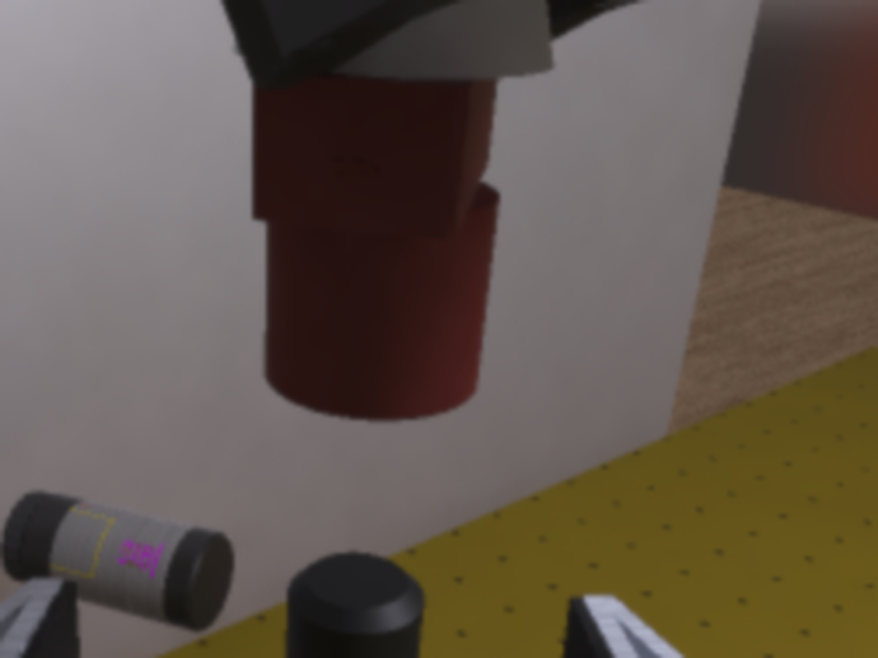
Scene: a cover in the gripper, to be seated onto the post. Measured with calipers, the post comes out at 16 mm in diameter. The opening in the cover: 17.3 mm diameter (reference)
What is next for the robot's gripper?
It's lined up and straight, so slide it straight on.
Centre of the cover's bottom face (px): (370, 378)
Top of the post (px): (357, 579)
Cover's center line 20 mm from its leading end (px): (383, 181)
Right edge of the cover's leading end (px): (477, 384)
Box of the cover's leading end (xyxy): [265, 340, 477, 422]
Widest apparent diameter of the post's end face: 104 px
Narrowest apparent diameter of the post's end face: 56 px
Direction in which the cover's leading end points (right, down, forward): [-0.04, 0.87, 0.49]
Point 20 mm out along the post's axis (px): (367, 419)
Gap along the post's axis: 25 mm
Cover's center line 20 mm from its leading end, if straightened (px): (383, 181)
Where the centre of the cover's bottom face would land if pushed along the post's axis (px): (357, 579)
